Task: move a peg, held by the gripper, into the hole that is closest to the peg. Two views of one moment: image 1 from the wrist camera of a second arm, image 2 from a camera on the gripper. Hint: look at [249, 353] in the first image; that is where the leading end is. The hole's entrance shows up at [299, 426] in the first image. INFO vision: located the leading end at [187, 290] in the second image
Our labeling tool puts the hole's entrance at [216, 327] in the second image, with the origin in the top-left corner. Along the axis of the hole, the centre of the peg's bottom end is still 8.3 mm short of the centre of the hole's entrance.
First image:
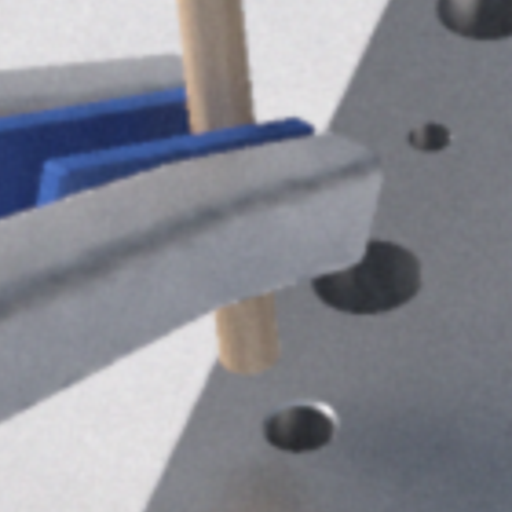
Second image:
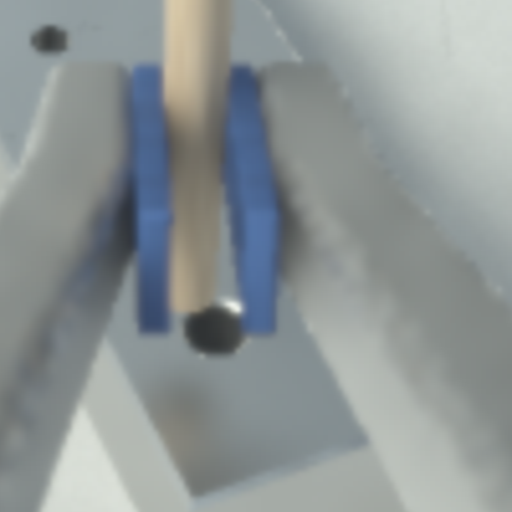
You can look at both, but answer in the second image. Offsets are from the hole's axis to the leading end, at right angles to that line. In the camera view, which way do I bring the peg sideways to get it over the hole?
To the right
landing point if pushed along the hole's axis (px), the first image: [257, 426]
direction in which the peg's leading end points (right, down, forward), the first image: [0.01, 0.65, 0.76]
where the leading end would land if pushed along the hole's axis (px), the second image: [184, 346]
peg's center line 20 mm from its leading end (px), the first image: [228, 167]
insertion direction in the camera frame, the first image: [0.01, 0.65, 0.76]
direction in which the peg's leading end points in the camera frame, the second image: [-0.01, 0.72, 0.69]
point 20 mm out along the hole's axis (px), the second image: [224, 184]
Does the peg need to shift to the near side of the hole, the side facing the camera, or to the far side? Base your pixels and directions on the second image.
far
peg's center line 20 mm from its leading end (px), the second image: [194, 138]
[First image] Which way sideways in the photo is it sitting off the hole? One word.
left
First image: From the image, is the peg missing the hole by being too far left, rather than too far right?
Yes
